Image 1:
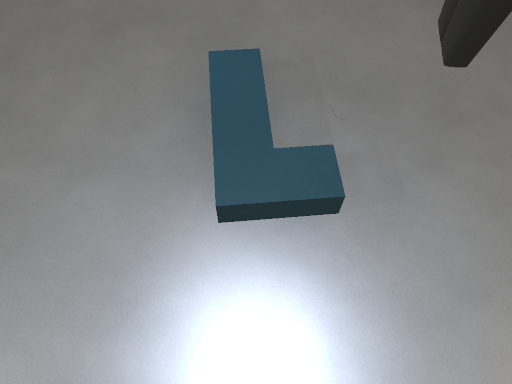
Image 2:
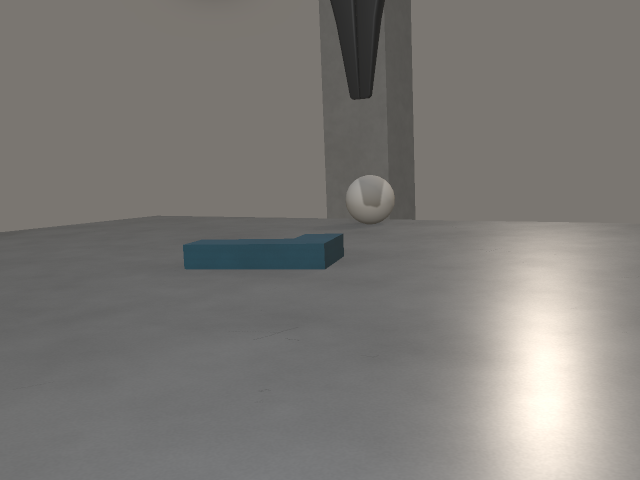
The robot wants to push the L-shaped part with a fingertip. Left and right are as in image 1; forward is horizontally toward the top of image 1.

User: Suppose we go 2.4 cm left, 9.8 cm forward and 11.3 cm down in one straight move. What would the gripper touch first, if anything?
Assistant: The table
